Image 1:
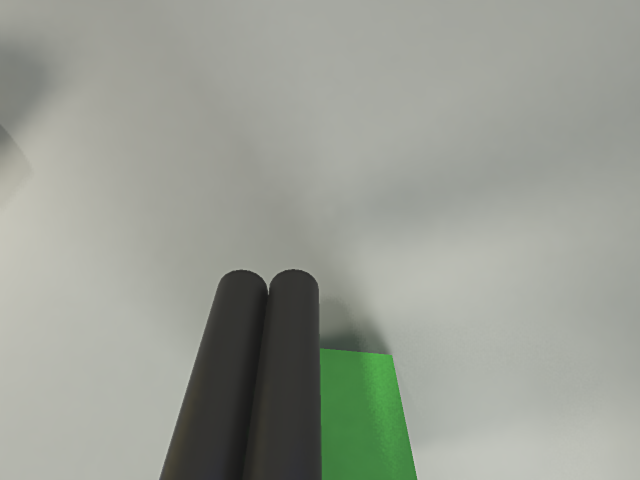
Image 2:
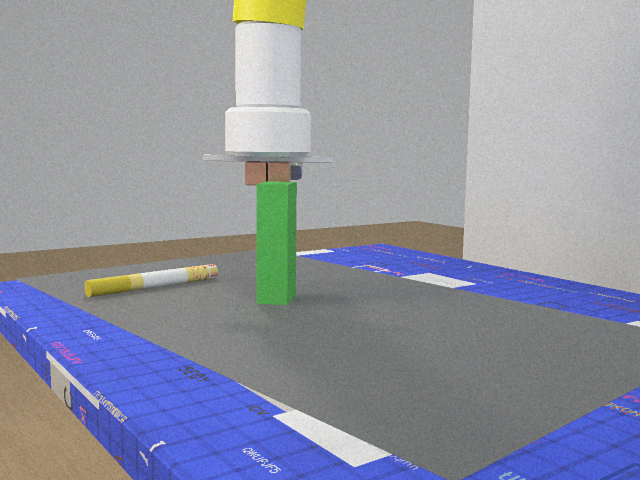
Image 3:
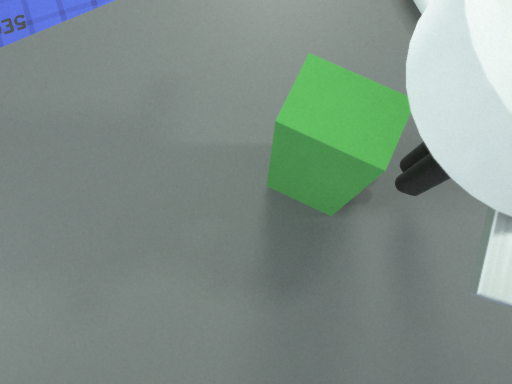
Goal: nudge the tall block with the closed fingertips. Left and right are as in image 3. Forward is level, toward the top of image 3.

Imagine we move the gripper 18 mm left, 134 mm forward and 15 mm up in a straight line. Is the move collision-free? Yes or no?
Yes
